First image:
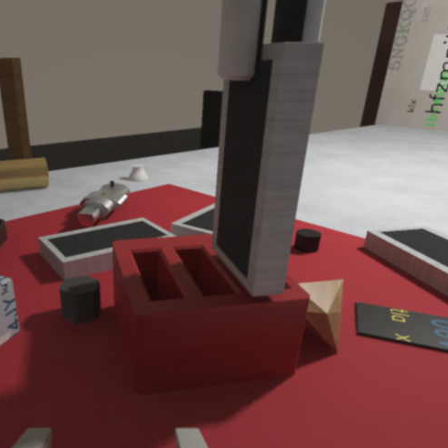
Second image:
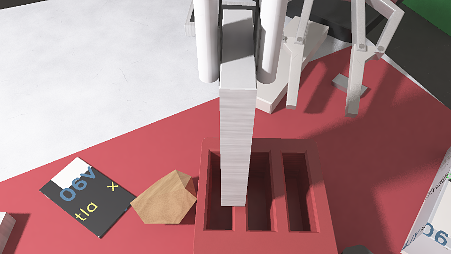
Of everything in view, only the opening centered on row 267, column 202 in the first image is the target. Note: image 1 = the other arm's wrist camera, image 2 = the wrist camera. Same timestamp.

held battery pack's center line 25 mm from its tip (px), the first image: [248, 218]
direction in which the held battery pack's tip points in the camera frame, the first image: [0.01, 0.90, 0.44]

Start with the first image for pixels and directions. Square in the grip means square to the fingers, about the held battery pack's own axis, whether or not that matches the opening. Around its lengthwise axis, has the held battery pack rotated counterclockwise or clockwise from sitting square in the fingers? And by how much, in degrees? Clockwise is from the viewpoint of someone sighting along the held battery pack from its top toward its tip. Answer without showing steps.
0 deg
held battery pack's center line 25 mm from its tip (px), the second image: [234, 143]
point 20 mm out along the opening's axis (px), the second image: [262, 169]
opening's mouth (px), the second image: [259, 186]
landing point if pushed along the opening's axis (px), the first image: [242, 274]
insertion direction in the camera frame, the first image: [0.01, 0.90, 0.44]
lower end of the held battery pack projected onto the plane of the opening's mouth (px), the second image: [233, 170]
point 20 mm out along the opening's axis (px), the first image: [205, 229]
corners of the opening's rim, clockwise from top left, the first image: [174, 247], [200, 245], [237, 291], [205, 294]
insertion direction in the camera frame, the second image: [0.00, 0.64, 0.77]
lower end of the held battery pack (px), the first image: [243, 268]
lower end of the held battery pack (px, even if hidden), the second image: [233, 167]

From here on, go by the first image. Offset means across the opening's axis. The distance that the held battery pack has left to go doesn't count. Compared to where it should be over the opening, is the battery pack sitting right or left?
right

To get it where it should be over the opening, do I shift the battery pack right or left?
left

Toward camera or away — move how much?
5 mm away from the camera.

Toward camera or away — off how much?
5 mm toward the camera.

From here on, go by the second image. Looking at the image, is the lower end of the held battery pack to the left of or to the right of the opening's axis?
left
